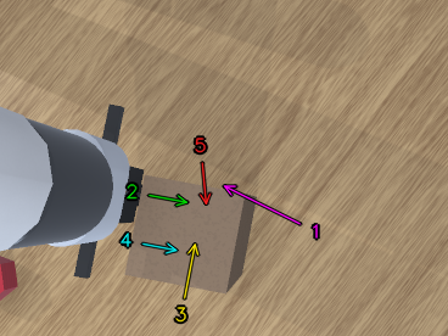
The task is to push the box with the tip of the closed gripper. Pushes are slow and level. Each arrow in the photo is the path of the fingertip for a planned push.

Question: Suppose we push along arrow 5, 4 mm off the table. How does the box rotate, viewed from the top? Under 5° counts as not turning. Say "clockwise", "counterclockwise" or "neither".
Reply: neither
